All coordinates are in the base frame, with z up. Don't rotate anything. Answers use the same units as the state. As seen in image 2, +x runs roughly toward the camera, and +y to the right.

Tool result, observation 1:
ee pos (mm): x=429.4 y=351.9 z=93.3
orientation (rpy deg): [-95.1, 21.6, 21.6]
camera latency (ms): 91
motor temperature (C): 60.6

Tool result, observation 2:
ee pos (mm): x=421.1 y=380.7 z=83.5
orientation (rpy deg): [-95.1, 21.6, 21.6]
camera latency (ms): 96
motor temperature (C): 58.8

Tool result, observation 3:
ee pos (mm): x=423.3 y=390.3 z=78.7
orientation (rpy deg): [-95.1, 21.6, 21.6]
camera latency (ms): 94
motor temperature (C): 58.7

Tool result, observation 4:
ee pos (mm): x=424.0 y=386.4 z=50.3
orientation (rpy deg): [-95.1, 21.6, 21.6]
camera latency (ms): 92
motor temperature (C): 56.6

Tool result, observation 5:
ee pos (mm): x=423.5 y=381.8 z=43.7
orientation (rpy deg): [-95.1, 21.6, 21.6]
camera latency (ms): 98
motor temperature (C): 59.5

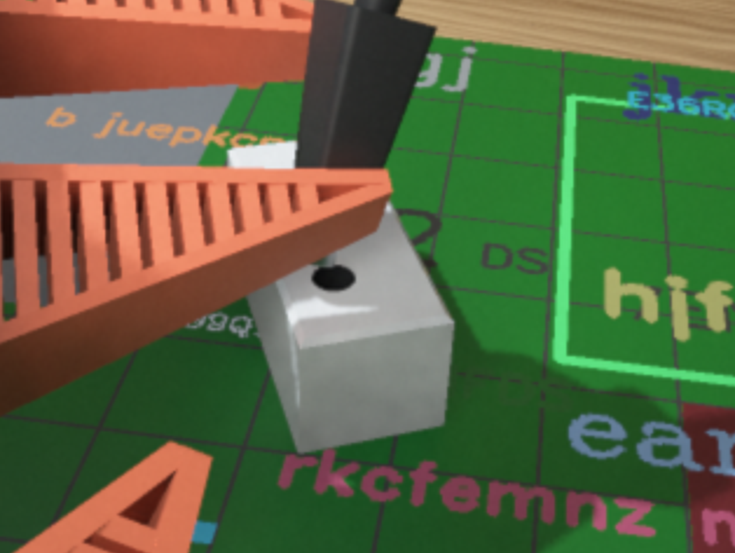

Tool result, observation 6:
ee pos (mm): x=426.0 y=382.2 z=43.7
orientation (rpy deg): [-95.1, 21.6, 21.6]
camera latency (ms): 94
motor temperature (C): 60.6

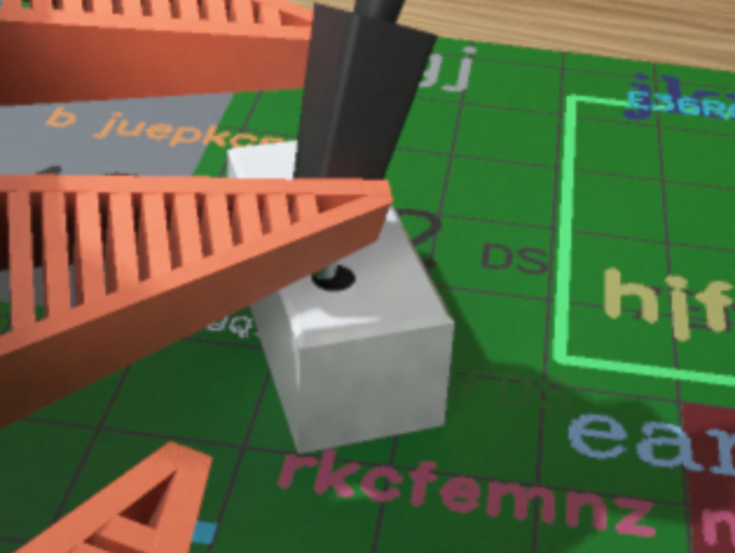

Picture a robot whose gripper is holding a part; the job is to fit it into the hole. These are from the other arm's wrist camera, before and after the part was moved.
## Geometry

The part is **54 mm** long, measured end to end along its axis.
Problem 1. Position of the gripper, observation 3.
x=423.3 y=390.3 z=78.7
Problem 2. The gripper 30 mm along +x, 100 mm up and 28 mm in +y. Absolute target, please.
x=456.0 y=410.2 z=143.7
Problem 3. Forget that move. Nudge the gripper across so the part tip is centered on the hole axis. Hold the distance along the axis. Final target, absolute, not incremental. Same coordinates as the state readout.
x=421.6 y=384.6 z=43.7
